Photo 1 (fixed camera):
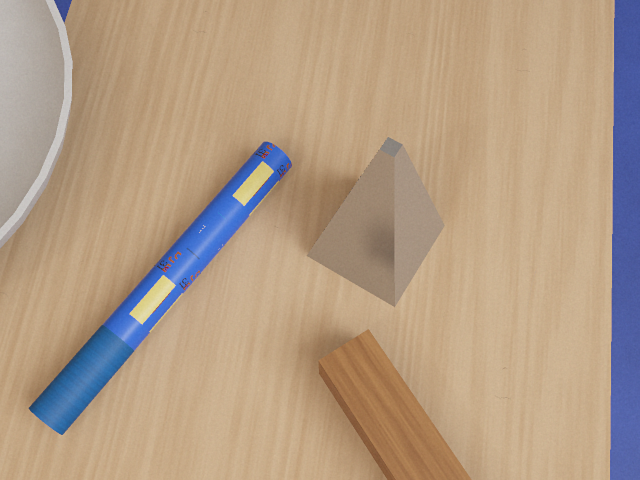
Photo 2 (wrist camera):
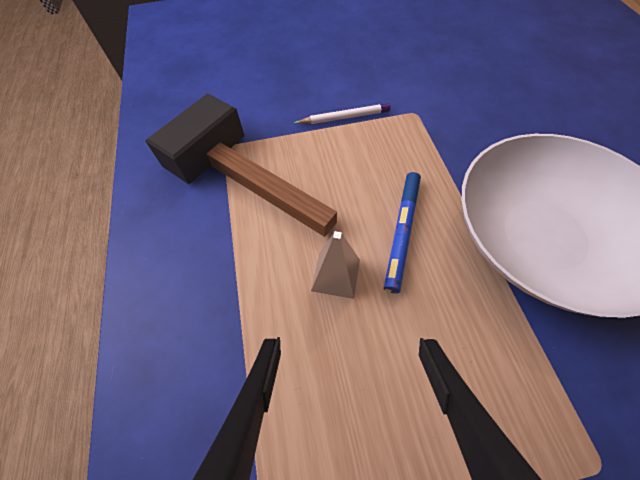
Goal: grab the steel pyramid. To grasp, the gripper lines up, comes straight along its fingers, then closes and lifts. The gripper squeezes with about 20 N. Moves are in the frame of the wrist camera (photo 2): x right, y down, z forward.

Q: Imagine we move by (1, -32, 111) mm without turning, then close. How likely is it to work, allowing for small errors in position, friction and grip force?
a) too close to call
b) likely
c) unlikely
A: c

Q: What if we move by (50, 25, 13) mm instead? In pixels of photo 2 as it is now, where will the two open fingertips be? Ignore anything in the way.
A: (372, 381) and (501, 382)

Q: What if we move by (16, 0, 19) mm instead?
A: (311, 335) and (436, 335)

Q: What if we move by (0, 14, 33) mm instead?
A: (286, 351) and (402, 352)

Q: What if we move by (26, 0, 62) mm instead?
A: (326, 317) and (428, 317)
